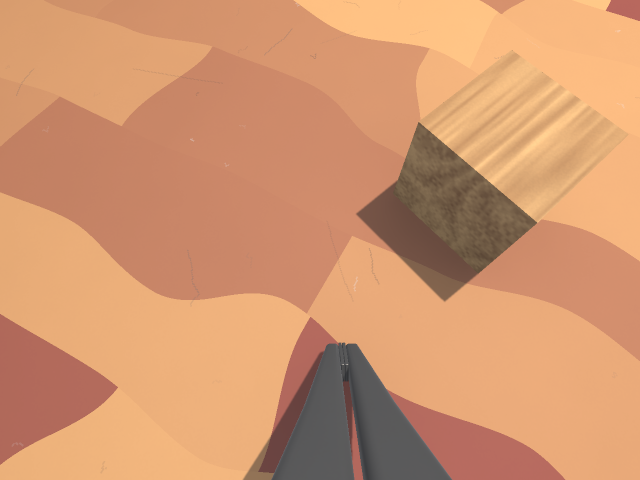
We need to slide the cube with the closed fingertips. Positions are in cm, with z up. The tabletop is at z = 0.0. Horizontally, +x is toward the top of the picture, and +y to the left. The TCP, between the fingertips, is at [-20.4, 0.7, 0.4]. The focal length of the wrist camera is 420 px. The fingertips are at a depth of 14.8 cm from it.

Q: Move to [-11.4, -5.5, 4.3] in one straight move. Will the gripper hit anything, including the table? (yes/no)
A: yes
